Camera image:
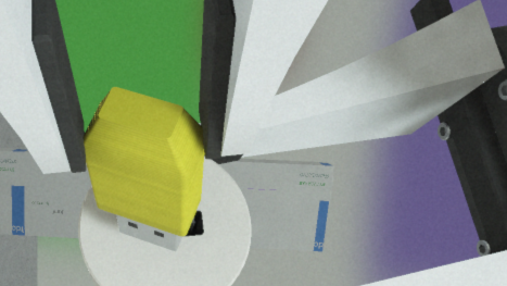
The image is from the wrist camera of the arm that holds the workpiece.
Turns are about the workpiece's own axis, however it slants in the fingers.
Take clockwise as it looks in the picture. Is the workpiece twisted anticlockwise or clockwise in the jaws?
clockwise
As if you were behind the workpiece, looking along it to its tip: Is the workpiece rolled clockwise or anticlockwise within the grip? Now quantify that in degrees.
clockwise, 27°
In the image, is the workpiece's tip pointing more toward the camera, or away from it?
away
